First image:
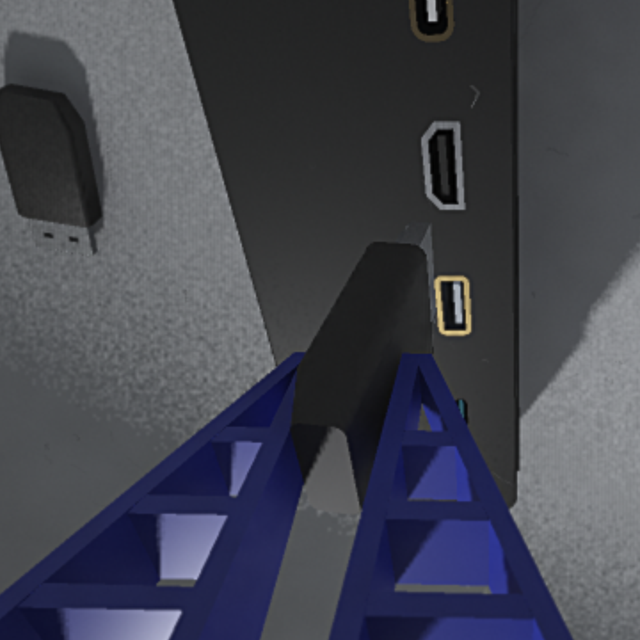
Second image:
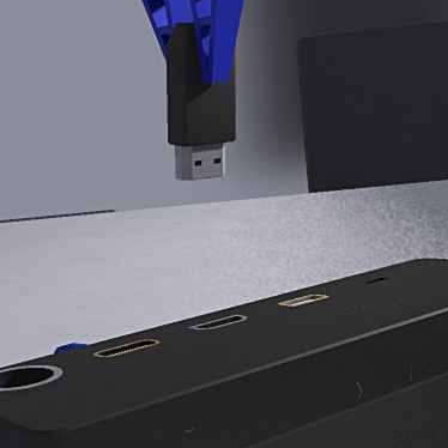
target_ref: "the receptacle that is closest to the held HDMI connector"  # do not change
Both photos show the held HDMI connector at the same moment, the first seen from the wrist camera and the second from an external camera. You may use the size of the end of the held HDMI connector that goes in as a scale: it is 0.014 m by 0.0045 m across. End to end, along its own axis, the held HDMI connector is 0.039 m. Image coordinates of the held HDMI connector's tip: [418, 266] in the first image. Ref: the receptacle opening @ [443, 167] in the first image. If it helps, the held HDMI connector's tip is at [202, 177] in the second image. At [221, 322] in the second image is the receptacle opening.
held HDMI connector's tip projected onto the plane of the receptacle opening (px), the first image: [442, 160]
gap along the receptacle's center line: 39 mm
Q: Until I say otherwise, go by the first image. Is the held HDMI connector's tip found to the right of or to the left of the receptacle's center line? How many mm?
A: 0 mm
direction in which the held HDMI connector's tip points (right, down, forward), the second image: [0.02, 0.98, 0.21]
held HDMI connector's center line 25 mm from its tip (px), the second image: [201, 79]
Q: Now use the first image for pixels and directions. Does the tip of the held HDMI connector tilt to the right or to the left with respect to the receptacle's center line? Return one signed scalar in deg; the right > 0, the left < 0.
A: 6
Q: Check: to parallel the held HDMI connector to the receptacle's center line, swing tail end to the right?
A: yes
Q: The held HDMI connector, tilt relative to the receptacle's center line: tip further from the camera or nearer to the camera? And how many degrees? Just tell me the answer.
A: nearer, 3°
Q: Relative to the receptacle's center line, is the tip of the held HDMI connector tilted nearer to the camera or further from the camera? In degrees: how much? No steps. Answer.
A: nearer, 3°
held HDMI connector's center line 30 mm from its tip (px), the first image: [354, 409]
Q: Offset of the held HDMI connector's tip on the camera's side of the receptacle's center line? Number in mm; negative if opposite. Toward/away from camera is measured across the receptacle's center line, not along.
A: 1
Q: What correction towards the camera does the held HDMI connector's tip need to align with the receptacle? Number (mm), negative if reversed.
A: -1
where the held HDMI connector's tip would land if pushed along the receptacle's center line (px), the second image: [217, 323]
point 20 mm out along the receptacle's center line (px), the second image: [213, 248]
